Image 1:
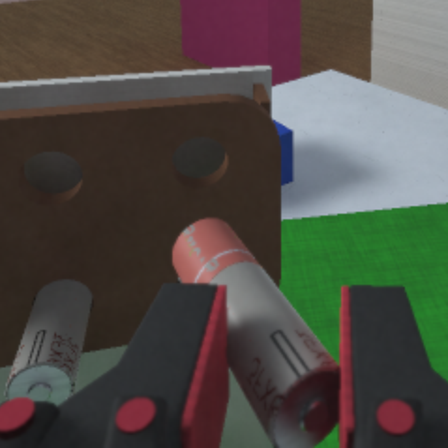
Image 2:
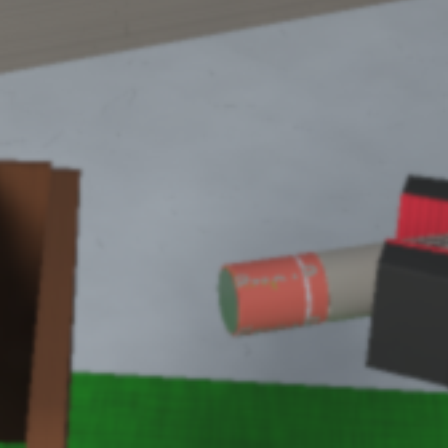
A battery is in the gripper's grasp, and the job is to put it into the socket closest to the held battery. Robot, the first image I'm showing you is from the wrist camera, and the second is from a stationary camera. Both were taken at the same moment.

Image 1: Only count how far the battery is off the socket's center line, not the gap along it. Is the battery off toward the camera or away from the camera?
away from the camera
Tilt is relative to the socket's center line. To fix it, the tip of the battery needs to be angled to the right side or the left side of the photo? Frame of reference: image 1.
It needs to be angled to the right side.
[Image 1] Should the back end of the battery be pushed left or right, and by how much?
Left, 17°
